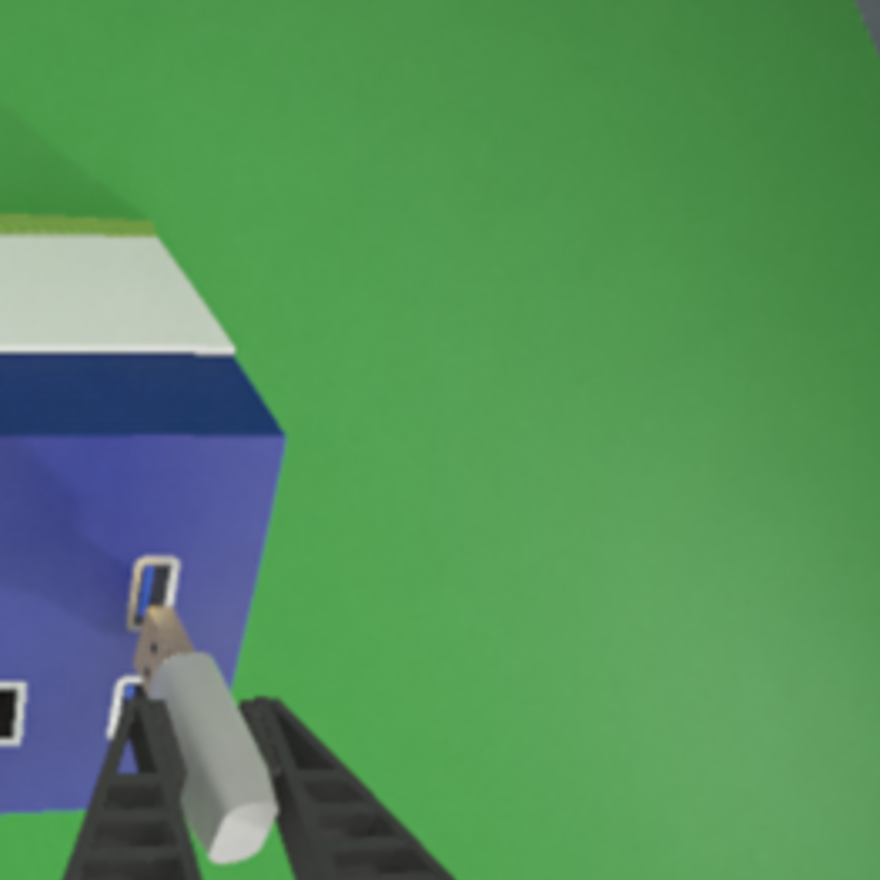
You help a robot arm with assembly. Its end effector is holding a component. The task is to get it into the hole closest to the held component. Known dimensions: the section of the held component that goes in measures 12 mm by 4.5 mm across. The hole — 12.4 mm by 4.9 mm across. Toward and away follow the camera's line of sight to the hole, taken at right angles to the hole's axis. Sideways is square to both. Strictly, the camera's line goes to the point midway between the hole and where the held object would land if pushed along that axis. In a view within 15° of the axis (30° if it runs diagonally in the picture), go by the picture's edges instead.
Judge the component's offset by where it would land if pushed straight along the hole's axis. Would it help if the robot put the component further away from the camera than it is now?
No
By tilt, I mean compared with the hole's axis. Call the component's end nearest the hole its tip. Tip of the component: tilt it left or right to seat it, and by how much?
Right by 5°
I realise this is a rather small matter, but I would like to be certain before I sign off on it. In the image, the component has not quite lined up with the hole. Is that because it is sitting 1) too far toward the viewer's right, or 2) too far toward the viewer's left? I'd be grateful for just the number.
2
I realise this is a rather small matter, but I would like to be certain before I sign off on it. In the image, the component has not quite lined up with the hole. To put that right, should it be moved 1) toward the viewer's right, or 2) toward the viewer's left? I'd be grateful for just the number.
1
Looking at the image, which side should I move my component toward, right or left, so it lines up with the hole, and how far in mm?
Right, 2 mm
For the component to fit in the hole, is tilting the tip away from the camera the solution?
Yes
